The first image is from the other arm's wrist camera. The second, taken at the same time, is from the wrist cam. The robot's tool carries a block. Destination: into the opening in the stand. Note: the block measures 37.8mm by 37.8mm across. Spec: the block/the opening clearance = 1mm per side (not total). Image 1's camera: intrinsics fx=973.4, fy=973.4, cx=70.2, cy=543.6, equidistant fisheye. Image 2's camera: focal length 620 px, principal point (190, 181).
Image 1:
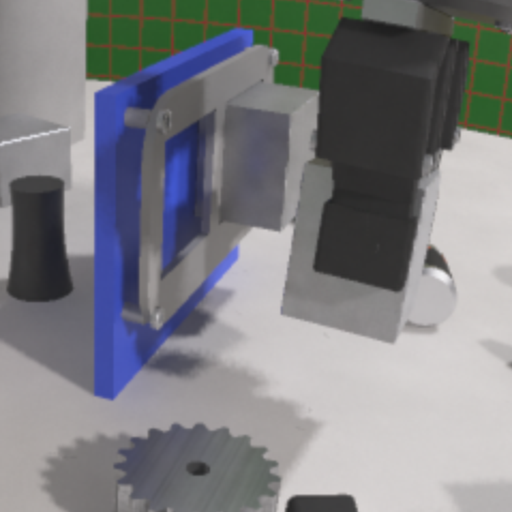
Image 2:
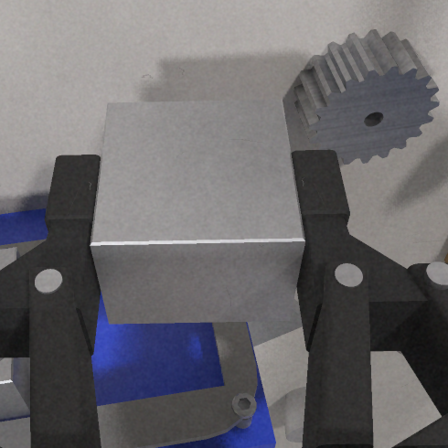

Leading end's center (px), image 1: (309, 226)
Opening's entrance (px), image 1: (189, 191)
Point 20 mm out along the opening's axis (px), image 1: (258, 203)
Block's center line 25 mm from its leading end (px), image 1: (405, 249)
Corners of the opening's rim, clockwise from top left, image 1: (165, 141), (215, 108), (209, 233), (160, 281)
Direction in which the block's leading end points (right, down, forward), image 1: [-0.89, -0.30, 0.33]
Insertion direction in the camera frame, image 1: [-0.90, -0.28, 0.35]
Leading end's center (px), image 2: (197, 249)
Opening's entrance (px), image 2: (141, 327)
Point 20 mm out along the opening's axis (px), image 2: (134, 290)
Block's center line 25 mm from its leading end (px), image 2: (196, 176)
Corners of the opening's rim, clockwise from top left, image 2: (66, 277), (199, 258), (225, 385), (71, 410)
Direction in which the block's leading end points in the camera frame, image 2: [0.02, 0.67, 0.75]
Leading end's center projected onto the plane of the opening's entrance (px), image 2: (199, 327)
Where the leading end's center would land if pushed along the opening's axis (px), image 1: (169, 199)
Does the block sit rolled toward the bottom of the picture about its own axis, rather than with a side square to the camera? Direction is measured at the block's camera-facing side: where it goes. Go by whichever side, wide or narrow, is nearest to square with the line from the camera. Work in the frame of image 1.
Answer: Yes
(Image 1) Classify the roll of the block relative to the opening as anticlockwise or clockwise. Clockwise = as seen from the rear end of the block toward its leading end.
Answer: Clockwise
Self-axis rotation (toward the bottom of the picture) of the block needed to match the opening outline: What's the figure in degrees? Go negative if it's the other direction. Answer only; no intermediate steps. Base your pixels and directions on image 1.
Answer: 8
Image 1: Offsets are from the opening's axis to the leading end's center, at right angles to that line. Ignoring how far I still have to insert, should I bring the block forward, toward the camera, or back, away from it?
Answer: I should bring it back.
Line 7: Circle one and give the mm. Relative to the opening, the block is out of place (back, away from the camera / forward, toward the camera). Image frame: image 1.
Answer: Forward, toward the camera, 15.8 mm
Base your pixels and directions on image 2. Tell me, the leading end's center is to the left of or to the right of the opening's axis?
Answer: Right
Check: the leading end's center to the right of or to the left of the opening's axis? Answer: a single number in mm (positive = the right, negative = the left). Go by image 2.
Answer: 16.0
